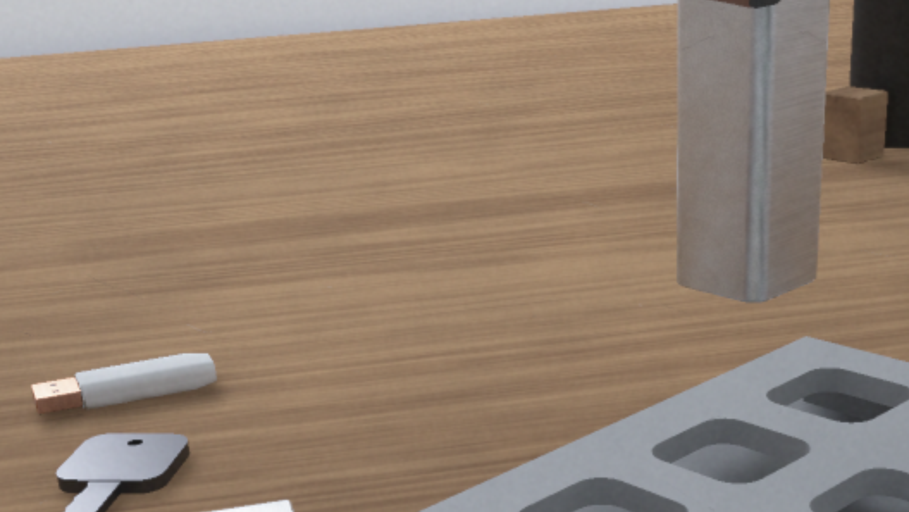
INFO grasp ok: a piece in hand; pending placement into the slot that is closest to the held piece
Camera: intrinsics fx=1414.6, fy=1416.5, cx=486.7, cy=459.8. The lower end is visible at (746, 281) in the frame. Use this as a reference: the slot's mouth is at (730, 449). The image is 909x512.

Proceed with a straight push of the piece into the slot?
No. Move the piece 2 mm left. Then guide it straight in.
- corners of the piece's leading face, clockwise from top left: (672, 284), (736, 260), (820, 278), (756, 304)
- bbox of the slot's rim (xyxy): [639, 413, 822, 489]
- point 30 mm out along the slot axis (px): (733, 309)
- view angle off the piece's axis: 72 deg
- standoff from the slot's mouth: 36 mm
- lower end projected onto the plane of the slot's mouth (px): (742, 449)
